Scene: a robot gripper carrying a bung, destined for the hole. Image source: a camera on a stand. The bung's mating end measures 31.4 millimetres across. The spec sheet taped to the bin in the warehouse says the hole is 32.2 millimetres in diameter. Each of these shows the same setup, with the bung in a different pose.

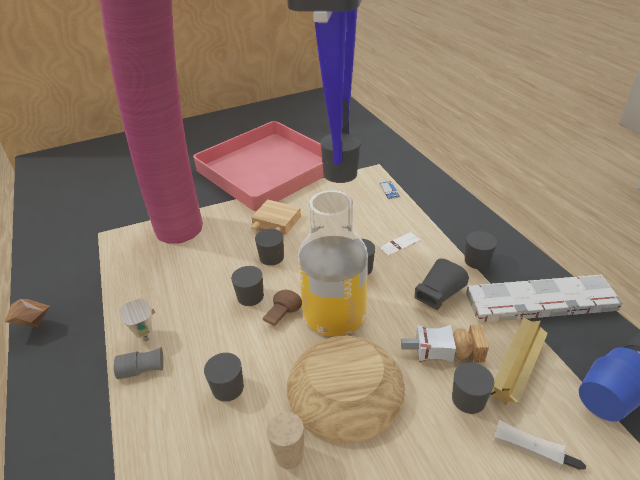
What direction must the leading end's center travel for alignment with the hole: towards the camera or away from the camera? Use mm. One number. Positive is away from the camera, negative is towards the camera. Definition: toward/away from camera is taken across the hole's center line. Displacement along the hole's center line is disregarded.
-12.4

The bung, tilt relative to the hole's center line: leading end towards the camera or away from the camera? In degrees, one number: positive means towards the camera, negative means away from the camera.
2

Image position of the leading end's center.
(340, 174)

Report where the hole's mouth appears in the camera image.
(330, 202)

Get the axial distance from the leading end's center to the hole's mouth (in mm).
20.5

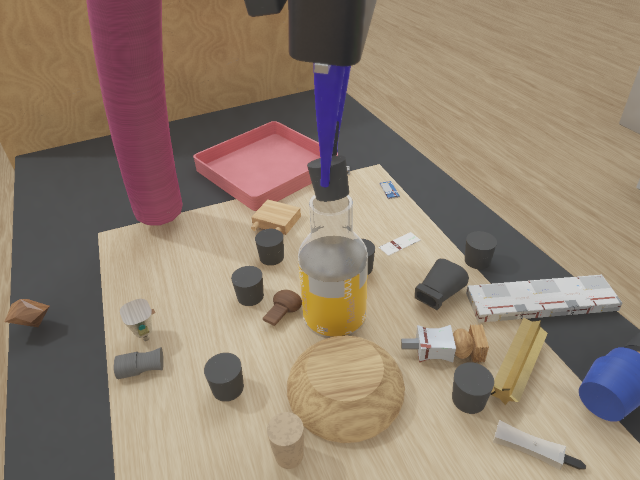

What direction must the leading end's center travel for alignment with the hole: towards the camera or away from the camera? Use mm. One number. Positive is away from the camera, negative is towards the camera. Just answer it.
-1.8

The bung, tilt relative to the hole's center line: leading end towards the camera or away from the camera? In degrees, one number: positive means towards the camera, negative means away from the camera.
16

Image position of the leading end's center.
(332, 195)

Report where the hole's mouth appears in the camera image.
(330, 202)

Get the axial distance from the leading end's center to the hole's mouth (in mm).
5.9

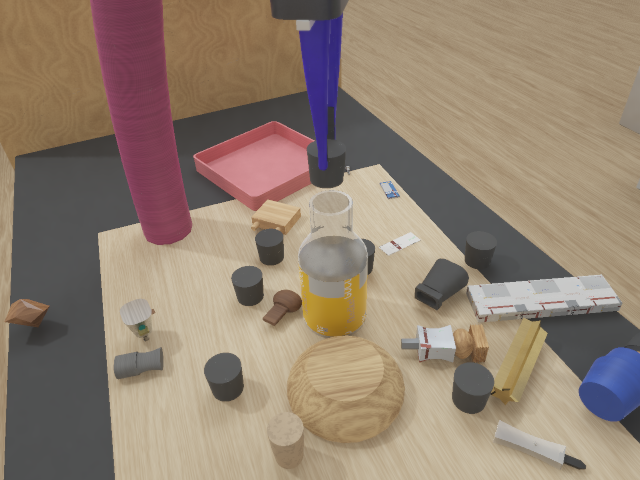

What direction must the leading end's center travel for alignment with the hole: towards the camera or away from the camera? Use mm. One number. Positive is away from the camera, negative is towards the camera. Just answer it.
-14.8

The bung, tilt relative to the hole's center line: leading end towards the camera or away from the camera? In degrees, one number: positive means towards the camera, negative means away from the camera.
1

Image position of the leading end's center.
(326, 179)

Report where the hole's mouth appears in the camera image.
(330, 202)

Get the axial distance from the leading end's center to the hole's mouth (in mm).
14.1

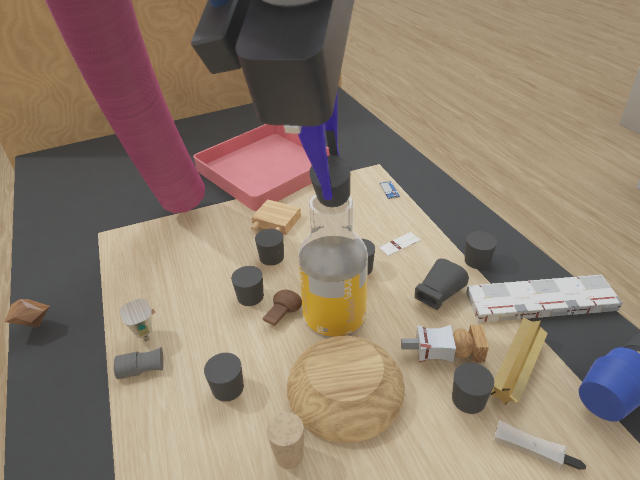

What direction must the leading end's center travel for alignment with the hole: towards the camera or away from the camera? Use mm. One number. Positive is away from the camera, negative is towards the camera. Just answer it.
0.1

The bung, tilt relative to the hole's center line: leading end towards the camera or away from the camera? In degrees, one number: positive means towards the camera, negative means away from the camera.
-20

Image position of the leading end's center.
(333, 193)

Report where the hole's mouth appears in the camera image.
(330, 202)

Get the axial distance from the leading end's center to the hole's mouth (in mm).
9.6

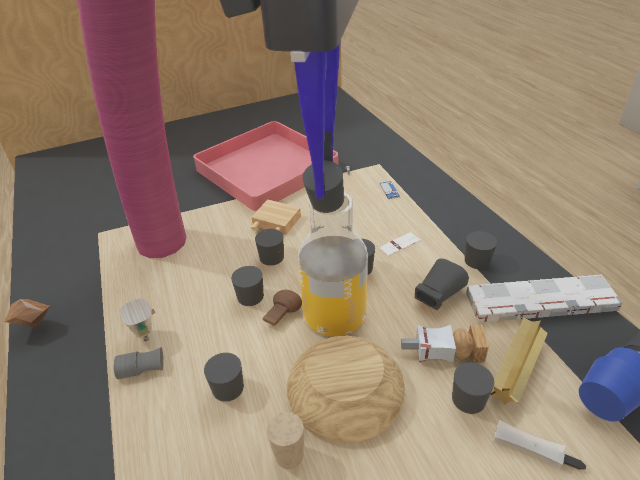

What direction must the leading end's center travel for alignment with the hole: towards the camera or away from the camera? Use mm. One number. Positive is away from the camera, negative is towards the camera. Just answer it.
2.9

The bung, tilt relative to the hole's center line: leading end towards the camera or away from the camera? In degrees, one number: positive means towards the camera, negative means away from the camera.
-15

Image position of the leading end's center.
(327, 199)

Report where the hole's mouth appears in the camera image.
(330, 202)

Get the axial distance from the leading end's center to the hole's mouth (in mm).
5.2

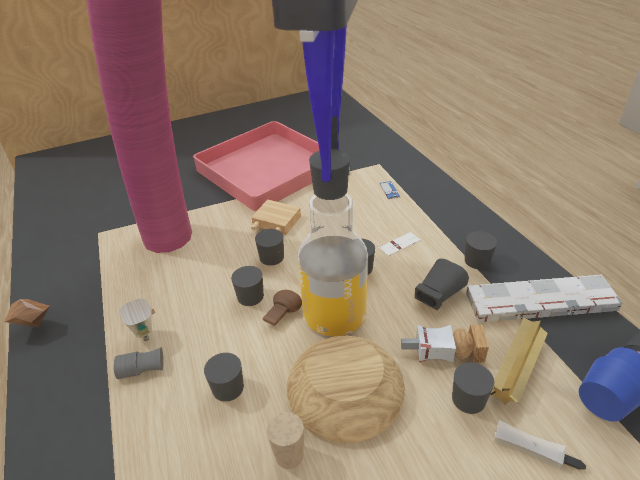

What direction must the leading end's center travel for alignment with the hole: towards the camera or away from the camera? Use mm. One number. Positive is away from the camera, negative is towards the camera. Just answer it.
0.0

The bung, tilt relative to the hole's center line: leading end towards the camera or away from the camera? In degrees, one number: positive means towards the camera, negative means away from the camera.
0

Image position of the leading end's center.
(330, 190)

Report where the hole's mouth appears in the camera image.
(330, 202)

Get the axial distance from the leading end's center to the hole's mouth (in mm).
12.6

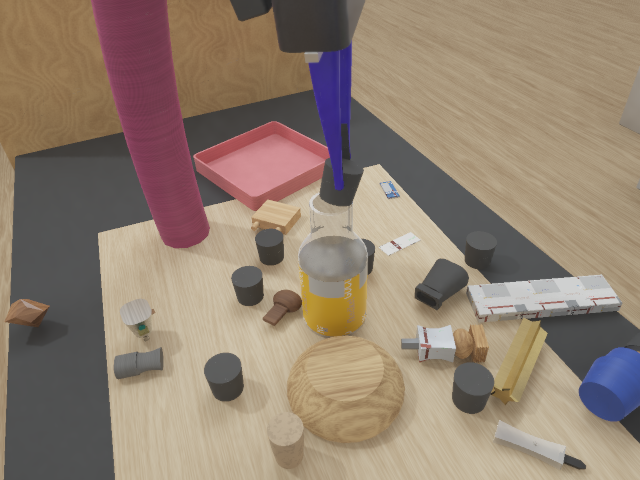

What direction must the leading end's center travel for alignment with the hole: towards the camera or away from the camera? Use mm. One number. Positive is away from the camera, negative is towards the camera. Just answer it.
3.7

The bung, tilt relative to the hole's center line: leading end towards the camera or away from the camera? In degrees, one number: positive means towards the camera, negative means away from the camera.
10

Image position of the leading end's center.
(335, 198)

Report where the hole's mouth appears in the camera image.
(330, 202)

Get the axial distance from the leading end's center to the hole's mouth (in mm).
6.5
